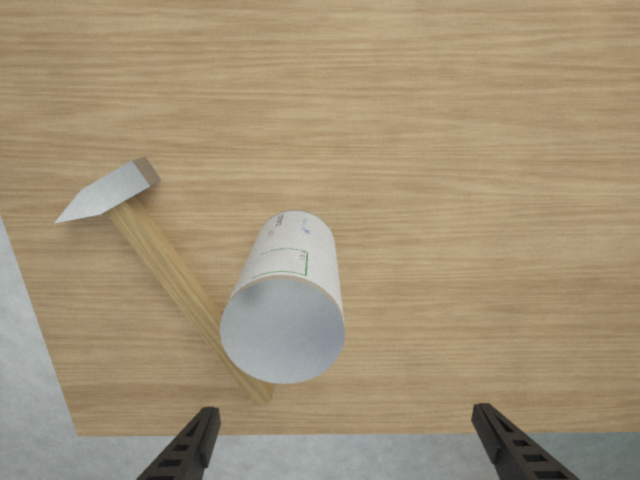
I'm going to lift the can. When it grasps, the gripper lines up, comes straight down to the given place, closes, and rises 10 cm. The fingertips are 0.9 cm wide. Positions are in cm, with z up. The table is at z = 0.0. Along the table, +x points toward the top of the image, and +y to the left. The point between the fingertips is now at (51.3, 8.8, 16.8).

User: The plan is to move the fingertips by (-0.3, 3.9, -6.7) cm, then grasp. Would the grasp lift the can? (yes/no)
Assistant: yes
